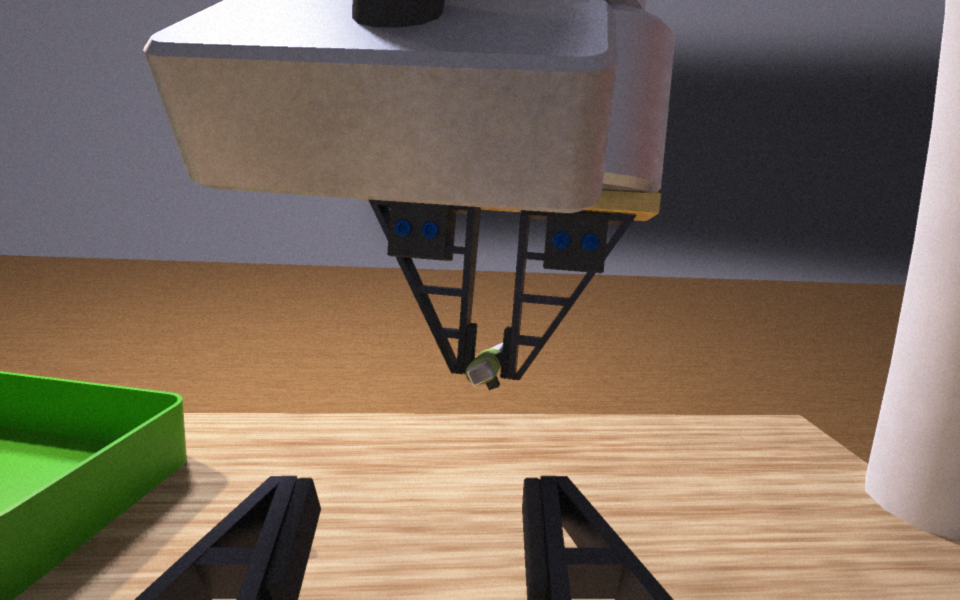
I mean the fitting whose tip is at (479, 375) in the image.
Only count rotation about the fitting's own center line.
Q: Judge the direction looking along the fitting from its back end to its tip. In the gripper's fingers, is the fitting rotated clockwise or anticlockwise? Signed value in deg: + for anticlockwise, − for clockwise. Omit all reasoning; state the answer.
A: -30
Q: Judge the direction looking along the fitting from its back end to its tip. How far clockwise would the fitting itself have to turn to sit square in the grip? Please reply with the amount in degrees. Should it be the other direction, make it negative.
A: -30
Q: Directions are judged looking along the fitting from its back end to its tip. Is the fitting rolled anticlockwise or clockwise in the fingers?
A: clockwise
